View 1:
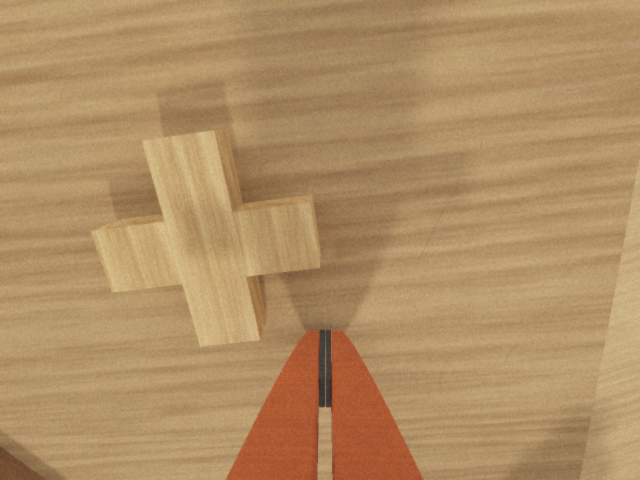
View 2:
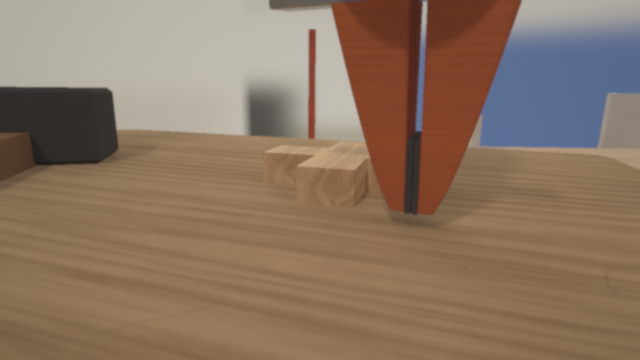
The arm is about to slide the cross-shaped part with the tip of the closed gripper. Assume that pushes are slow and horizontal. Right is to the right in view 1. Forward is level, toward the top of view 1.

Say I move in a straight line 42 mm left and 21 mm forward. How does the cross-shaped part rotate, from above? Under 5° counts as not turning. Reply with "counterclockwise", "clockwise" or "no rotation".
clockwise

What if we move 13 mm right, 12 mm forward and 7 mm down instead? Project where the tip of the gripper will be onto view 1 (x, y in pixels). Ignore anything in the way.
(352, 313)

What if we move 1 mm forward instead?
(325, 340)

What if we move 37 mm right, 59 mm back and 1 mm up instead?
(396, 442)
